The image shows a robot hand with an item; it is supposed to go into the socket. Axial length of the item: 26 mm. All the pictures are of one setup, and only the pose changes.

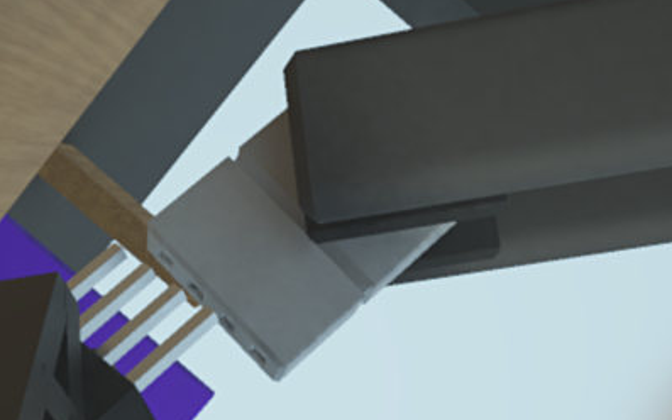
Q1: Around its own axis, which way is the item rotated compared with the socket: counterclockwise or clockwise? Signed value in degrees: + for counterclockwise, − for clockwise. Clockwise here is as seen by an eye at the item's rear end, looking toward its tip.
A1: +30

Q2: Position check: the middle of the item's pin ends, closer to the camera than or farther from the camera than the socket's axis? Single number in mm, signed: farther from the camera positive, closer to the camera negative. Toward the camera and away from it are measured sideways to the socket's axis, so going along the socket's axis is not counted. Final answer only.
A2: -5.2

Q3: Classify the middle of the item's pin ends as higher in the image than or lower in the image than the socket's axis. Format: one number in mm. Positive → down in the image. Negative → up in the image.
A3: -3.6

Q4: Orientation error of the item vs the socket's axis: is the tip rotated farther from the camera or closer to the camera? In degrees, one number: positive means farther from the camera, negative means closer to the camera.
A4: +2

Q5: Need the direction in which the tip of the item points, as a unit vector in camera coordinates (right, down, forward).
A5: [0.71, -0.66, 0.26]

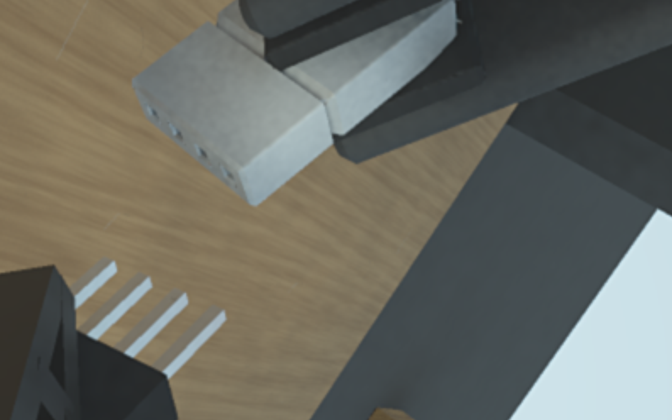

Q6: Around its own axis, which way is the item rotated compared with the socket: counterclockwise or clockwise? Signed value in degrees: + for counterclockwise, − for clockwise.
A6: +4

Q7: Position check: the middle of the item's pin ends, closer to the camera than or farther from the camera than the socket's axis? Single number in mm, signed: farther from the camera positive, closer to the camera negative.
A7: -9.2

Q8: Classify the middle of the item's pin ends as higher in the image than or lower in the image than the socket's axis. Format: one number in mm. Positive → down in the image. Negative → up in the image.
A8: +7.3

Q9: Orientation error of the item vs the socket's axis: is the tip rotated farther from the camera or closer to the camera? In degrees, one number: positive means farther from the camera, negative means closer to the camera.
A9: +20

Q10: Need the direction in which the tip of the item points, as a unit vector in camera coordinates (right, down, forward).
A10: [0.59, -0.65, 0.48]

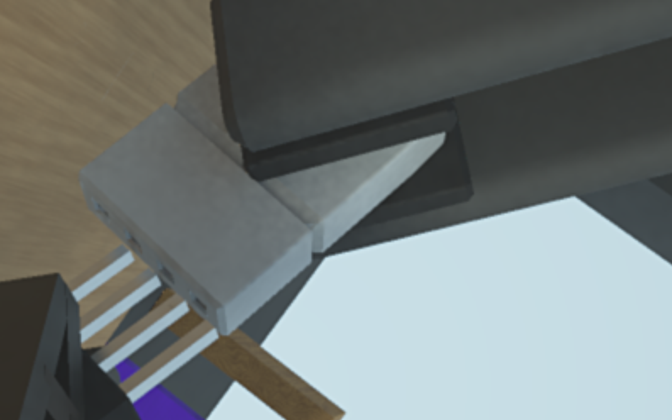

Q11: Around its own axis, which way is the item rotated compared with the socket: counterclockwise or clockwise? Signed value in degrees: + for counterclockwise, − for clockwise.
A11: +17

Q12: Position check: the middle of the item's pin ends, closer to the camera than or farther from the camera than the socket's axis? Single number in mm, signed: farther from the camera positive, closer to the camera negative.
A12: -1.0

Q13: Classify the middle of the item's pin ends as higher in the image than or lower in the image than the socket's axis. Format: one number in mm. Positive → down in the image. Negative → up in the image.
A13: +2.6

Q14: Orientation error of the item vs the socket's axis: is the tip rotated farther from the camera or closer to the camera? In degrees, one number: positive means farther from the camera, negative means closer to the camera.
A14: -1

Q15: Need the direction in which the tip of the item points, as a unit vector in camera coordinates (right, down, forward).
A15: [0.77, -0.60, 0.23]

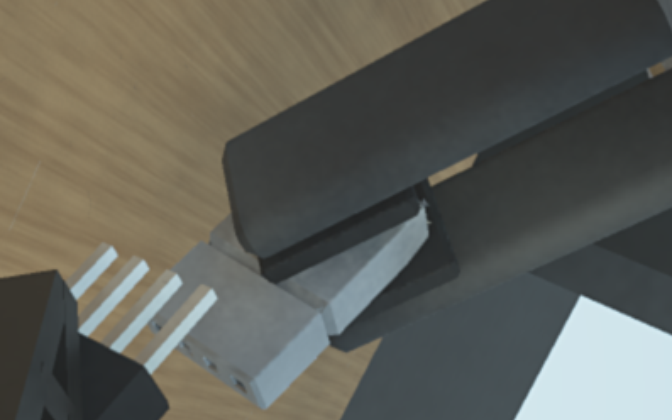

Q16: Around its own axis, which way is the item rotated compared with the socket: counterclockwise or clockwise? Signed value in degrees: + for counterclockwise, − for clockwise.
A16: +7

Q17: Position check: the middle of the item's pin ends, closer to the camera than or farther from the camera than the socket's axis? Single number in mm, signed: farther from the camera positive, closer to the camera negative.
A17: -17.9

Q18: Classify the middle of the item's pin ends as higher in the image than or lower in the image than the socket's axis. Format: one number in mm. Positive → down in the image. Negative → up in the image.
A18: -7.1

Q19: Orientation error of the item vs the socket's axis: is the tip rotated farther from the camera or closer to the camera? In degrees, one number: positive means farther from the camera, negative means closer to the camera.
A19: +3

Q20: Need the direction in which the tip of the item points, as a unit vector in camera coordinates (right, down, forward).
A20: [0.61, -0.73, 0.31]

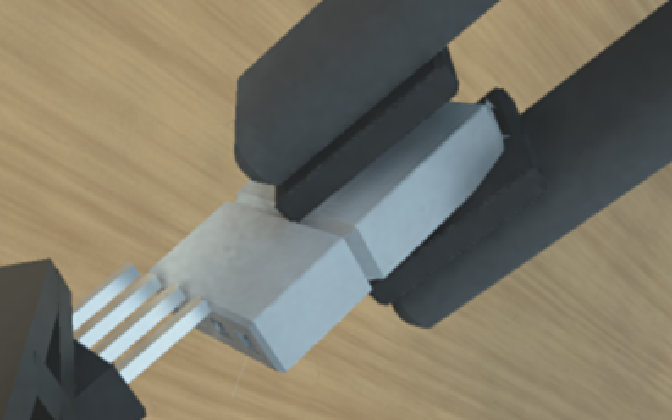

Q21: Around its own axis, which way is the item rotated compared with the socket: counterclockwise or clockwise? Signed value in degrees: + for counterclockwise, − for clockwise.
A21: -1

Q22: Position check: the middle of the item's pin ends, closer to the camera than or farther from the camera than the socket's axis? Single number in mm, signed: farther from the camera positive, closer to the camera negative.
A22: +0.8

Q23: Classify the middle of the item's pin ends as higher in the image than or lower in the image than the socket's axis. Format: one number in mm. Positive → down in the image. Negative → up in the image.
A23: -3.9

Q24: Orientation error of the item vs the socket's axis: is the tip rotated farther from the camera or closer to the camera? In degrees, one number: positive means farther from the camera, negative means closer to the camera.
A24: +1

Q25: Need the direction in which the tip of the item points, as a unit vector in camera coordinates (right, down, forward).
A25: [0.72, -0.65, 0.24]

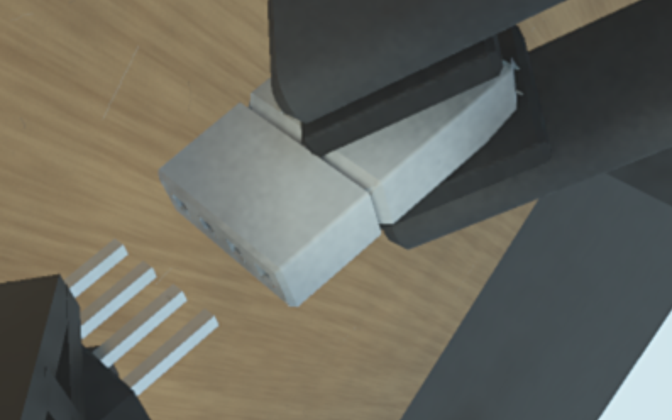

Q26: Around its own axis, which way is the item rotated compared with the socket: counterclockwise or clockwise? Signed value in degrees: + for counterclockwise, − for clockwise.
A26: 0

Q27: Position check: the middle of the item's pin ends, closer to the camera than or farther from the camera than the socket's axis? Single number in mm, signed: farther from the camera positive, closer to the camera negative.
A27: -3.4

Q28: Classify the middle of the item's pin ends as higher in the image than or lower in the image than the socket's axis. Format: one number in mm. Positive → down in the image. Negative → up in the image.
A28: -0.4

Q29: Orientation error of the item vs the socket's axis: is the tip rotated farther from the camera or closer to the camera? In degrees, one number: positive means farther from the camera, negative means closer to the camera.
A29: +6

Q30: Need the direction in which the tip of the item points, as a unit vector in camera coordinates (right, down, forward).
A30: [0.72, -0.65, 0.24]

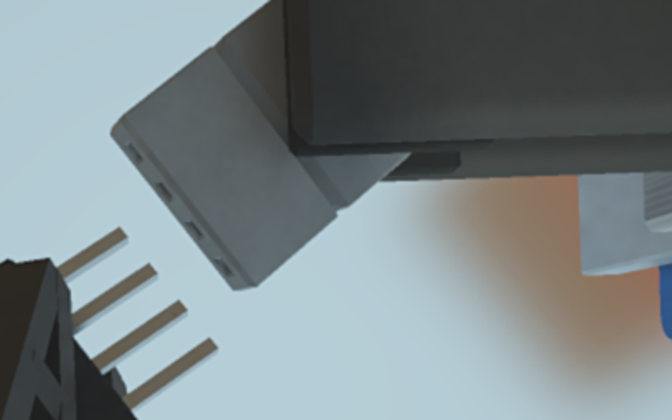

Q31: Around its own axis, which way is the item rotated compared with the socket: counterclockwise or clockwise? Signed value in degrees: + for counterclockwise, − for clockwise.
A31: +23

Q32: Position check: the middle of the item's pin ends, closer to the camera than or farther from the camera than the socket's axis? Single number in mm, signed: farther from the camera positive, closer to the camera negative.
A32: -1.9

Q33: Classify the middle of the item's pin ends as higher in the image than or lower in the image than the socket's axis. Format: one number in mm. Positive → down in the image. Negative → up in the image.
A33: +3.8

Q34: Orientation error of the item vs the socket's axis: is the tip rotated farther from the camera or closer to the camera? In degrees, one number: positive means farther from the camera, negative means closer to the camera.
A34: +1

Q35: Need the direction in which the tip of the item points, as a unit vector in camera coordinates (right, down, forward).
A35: [0.78, -0.57, 0.27]

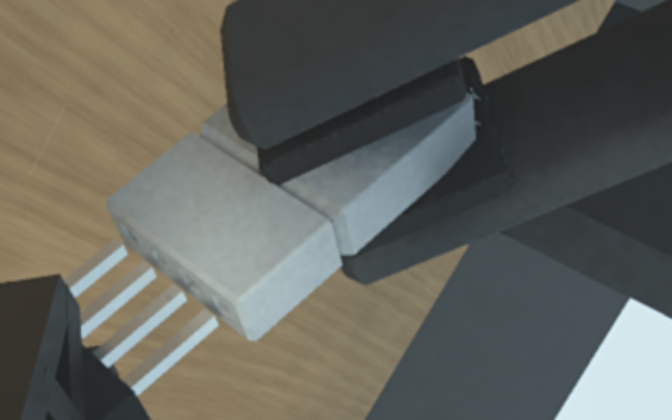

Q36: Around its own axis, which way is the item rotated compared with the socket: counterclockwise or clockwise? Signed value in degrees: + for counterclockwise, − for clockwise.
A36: 0

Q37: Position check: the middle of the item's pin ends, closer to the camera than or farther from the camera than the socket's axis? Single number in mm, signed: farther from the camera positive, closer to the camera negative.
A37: 0.0

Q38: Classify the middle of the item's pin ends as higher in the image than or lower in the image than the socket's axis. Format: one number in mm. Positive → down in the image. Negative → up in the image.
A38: 0.0

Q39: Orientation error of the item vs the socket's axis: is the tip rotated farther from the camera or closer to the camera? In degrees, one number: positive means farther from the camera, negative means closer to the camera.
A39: 0

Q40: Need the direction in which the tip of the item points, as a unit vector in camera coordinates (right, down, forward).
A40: [0.72, -0.65, 0.24]
